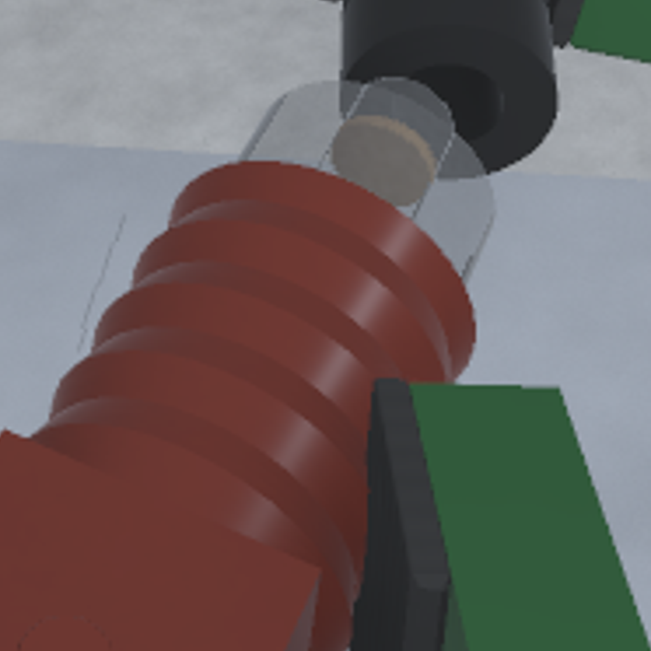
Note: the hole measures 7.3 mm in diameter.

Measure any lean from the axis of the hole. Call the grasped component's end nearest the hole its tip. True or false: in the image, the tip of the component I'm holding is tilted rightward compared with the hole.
True
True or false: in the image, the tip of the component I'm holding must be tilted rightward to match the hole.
False
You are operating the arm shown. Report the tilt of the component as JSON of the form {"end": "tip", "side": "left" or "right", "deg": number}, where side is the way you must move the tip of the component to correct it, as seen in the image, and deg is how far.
{"end": "tip", "side": "left", "deg": 20}
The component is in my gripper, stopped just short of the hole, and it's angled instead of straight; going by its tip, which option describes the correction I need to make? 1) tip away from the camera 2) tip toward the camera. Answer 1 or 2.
2
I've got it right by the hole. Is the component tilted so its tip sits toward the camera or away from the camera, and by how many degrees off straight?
Tip away from the camera, 3°
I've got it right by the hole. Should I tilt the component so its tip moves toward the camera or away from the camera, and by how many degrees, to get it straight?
Tip toward the camera, 3°
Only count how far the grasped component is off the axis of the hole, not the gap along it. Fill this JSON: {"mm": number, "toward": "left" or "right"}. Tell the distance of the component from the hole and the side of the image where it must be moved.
{"mm": 2.7, "toward": "right"}
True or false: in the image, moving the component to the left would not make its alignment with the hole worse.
False
